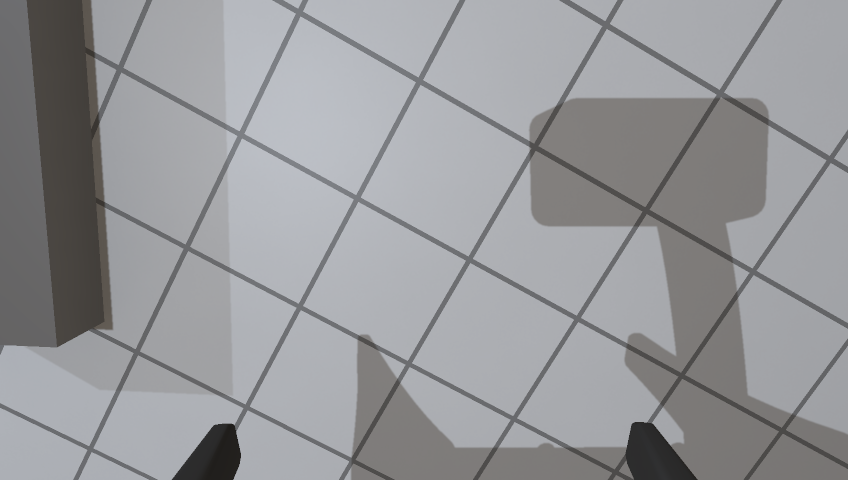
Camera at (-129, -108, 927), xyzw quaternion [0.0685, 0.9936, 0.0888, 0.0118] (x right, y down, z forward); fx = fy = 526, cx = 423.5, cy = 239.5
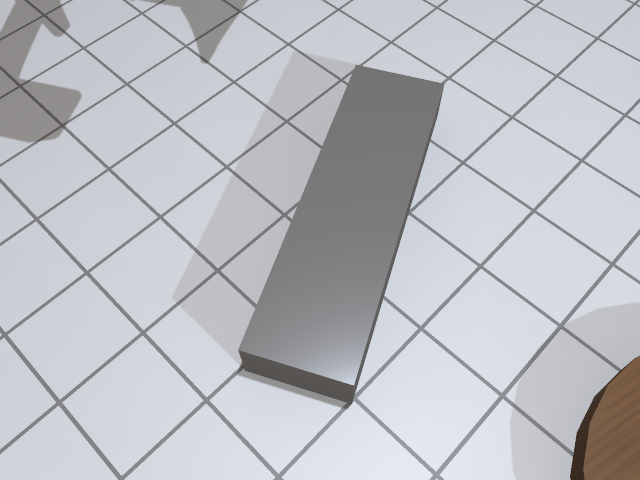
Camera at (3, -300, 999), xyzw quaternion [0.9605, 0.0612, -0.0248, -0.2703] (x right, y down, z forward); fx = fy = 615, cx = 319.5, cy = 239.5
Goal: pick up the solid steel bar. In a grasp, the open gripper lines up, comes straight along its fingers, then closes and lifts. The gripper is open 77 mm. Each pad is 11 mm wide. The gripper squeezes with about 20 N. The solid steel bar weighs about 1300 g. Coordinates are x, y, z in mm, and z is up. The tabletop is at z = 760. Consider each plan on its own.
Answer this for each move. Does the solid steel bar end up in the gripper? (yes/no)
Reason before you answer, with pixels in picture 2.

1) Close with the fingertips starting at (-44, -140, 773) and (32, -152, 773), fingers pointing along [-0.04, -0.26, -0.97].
Open fingertips: (271, 189) and (439, 229)
Their height above the table: 13 mm
Way in: clear.
The fingers overlap it by 12 mm from their tips.
Width at the pads: 44 mm
Once gripped, the pads press on it head-on.
Weight: about 1300 g
Center of mass: (354, 213)
The pads can hold that.
Answer: yes

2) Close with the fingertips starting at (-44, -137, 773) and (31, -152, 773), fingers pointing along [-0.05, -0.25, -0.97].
Open fingertips: (272, 183) and (437, 229)
Their height above the table: 13 mm
Way in: clear.
The fingers overlap it by 11 mm from their tips.
Width at the pads: 44 mm
Once gripped, the pads press on it head-on.
Weight: about 1300 g
Center of mass: (354, 213)
The pads can hold that.
Answer: yes

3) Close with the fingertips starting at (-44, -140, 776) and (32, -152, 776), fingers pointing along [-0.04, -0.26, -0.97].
Open fingertips: (271, 187) and (441, 226)
Their height above the table: 16 mm
Way in: clear.
The fingers overlap it by 9 mm from their tips.
Width at the pads: 44 mm
Once gripped, the pads press on it head-on.
Weight: about 1300 g
Center of mass: (354, 213)
The pads can hold that.
Answer: yes

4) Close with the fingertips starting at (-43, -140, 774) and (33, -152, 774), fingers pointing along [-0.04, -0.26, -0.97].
Open fingertips: (273, 189) and (442, 228)
Their height above the table: 14 mm
Way in: clear.
The fingers overlap it by 11 mm from their tips.
Width at the pads: 44 mm
Once gripped, the pads press on it head-on.
Weight: about 1300 g
Center of mass: (354, 213)
The pads can hold that.
Answer: yes
